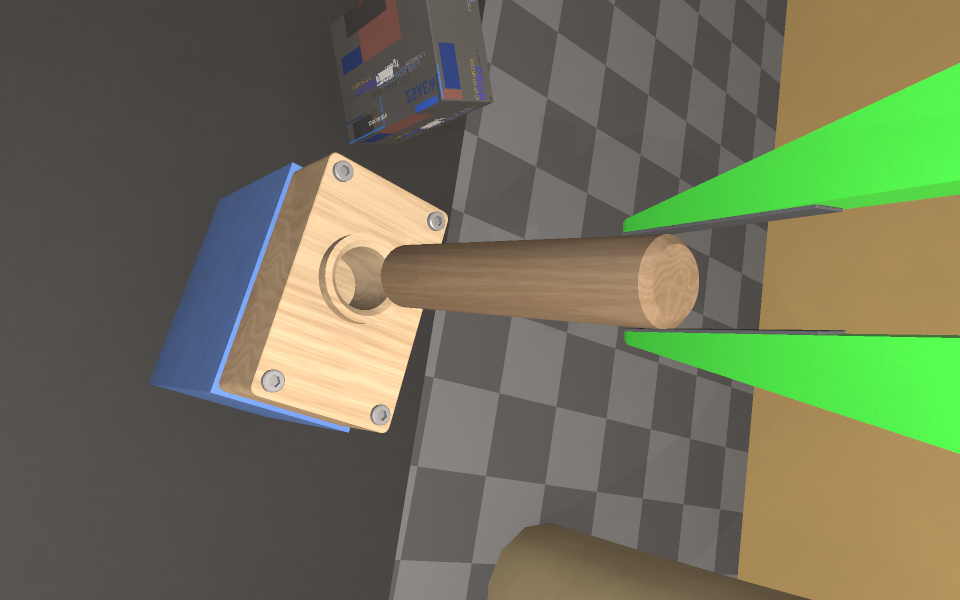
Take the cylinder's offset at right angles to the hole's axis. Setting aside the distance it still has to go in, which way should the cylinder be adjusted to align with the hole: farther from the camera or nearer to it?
Nearer

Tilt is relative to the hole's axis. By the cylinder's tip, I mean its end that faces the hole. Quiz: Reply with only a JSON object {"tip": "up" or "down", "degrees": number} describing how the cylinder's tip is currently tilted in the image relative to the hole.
{"tip": "up", "degrees": 6}

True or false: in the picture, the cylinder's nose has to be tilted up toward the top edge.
False

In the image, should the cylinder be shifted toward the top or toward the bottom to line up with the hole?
Toward the top

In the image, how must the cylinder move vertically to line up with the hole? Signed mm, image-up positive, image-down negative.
+1 mm

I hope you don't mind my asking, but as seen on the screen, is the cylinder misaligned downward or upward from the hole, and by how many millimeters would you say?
Downward, 1 mm
